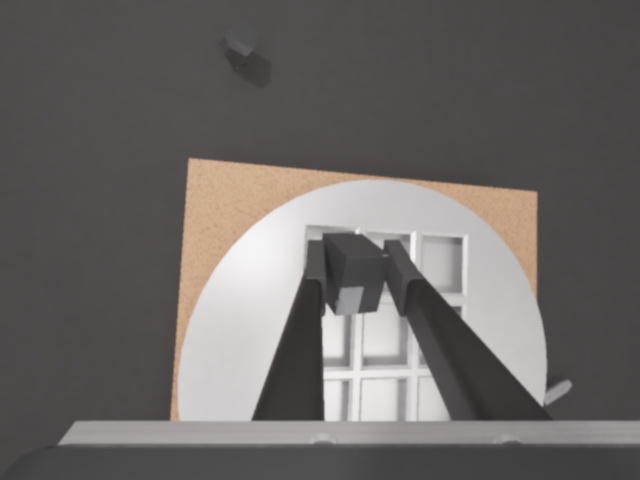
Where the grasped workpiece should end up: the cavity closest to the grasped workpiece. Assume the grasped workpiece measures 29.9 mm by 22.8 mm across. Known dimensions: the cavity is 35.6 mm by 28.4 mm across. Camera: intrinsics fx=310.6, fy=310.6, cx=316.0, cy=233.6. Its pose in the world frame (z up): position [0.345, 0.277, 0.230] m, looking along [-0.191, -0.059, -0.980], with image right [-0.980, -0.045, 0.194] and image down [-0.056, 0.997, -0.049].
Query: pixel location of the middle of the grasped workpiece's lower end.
(337, 258)

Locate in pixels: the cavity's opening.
(331, 260)

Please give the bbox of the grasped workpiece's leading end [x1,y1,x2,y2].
[313, 232, 361, 284]

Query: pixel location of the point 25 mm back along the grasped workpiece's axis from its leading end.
(359, 282)

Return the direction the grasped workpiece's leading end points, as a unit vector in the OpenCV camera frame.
[-0.35, -0.37, 0.86]

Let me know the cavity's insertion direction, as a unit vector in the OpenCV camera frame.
[-0.19, 0.05, 0.98]

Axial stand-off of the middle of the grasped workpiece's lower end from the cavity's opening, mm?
Hard to tell when looking along the axis: probably 0 to 17 mm. A side view would settle it.

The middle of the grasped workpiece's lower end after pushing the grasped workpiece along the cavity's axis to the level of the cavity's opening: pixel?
(331, 258)

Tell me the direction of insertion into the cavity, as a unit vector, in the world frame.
[0.00, 0.00, -1.00]

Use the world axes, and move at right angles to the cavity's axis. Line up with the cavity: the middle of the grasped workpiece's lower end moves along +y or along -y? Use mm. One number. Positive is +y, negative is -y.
1.1

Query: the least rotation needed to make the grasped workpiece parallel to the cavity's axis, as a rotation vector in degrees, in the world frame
[24, 12, 0]

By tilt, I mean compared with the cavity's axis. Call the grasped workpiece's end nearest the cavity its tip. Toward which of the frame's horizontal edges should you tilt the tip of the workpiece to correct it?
Toward the bottom edge

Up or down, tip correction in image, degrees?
Down 24°

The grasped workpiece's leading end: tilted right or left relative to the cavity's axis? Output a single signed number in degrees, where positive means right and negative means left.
-11

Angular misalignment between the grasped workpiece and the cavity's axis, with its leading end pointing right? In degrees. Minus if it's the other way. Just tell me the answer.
-11

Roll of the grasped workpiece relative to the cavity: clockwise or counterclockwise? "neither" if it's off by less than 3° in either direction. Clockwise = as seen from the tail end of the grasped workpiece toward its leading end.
neither
